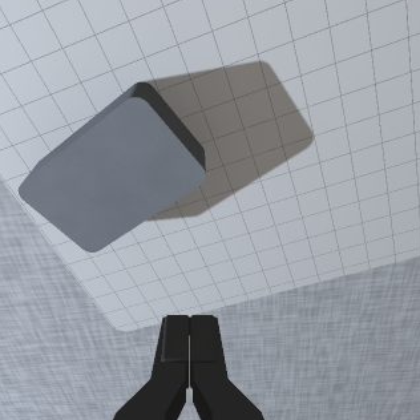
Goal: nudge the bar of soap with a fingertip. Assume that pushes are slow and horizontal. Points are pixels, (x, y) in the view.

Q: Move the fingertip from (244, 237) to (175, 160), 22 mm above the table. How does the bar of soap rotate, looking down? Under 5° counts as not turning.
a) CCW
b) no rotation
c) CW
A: a
